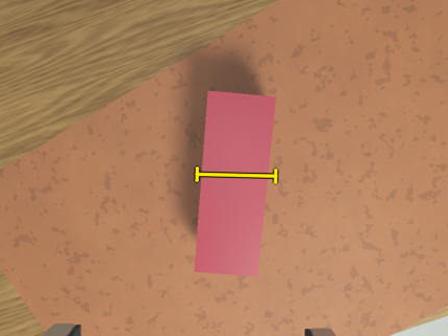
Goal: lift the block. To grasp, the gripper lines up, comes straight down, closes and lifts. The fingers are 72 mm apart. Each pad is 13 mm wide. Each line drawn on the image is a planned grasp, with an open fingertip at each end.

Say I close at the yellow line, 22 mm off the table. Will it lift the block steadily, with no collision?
Yes
